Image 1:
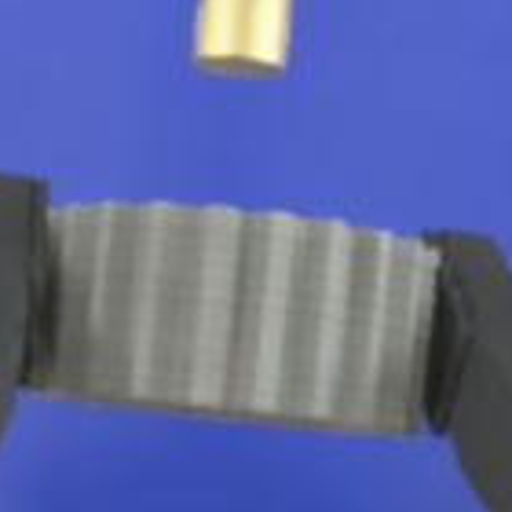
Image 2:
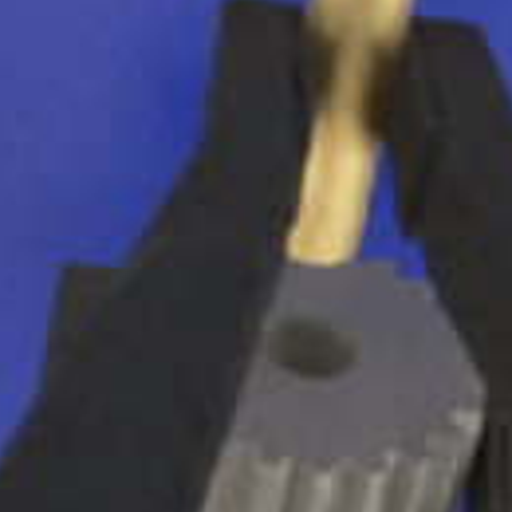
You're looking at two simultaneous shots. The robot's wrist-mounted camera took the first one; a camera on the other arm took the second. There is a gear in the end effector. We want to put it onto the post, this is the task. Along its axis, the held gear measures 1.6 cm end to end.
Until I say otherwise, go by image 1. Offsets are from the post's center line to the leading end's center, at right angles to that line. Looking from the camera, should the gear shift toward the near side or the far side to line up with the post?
Near side
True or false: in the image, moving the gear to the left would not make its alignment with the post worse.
True
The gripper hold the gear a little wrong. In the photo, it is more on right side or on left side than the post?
Right side
